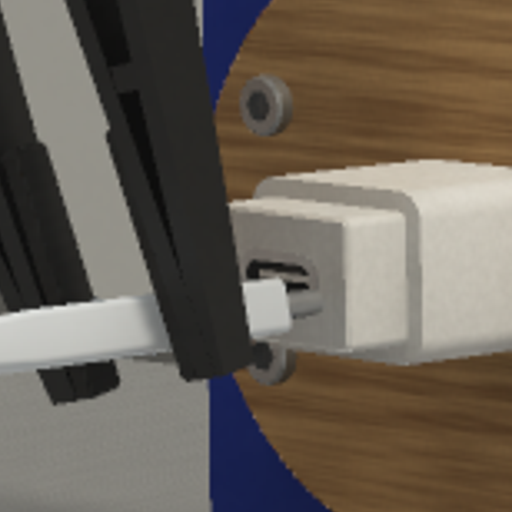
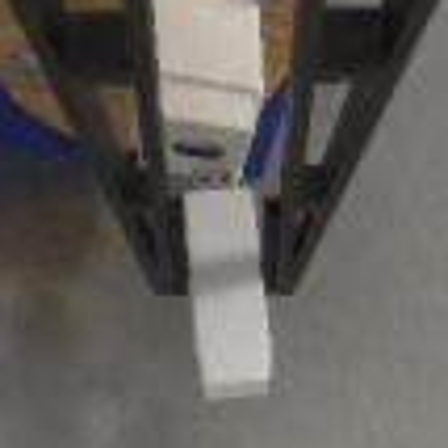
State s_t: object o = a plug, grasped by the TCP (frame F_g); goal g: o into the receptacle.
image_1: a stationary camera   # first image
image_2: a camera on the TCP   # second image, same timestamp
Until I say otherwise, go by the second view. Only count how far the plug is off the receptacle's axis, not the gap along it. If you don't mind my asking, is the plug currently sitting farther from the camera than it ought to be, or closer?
farther

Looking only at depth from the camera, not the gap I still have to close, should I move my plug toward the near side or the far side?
Toward the near side.

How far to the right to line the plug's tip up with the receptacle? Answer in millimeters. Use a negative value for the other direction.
-3.3

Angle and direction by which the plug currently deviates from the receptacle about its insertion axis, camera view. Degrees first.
13° counterclockwise

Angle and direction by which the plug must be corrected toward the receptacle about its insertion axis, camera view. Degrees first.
13° clockwise

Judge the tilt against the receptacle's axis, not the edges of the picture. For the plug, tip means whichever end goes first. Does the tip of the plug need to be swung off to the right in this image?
Yes.

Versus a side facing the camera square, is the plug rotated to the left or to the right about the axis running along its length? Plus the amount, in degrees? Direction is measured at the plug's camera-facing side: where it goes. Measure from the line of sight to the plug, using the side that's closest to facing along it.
Hard to tell from this view: somewhere between 21 degrees left and 7 degrees right. I'd look again from closer, or from another side.
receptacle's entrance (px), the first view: x=278, y=277
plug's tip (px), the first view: x=293, y=305
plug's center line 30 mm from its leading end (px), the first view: x=77, y=334
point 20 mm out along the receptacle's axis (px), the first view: x=128, y=296
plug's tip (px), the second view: x=214, y=170
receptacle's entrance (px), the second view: x=195, y=150
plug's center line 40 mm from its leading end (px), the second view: x=232, y=354
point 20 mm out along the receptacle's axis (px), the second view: x=197, y=238
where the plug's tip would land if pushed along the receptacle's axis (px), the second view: x=214, y=162
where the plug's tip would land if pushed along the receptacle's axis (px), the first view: x=307, y=303

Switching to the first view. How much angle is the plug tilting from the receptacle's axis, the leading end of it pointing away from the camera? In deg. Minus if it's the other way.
3

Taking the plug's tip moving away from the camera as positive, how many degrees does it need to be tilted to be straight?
-3°
